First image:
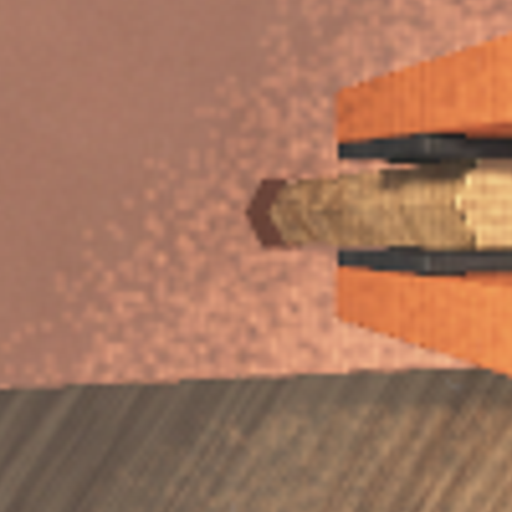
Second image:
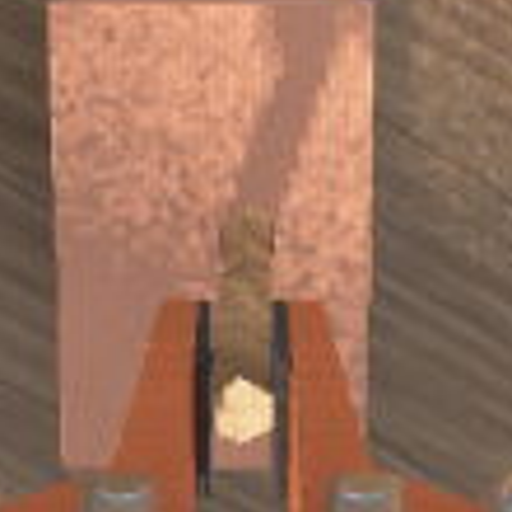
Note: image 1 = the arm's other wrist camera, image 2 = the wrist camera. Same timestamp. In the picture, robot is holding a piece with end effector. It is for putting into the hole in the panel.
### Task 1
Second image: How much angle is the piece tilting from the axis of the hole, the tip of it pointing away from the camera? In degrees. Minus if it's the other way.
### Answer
-4
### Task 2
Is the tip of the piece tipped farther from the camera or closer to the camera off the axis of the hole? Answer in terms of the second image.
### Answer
closer
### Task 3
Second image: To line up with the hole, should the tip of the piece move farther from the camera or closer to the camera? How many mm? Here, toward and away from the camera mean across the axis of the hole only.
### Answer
1.9 mm farther
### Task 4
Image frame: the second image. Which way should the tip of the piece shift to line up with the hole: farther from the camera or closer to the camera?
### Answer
farther
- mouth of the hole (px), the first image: [283, 213]
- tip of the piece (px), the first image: [302, 212]
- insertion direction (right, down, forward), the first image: [-0.38, 0.00, 0.92]
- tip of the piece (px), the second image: [247, 230]
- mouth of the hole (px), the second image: [248, 237]
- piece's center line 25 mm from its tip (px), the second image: [245, 283]
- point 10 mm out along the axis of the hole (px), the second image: [248, 254]
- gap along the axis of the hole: 2.1 mm
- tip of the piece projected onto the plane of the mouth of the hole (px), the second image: [247, 226]
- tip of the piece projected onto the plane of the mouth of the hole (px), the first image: [297, 212]
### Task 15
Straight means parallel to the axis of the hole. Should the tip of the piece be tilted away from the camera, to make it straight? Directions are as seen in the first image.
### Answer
No
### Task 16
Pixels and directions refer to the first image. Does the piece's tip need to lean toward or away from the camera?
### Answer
It needs to lean toward the camera.
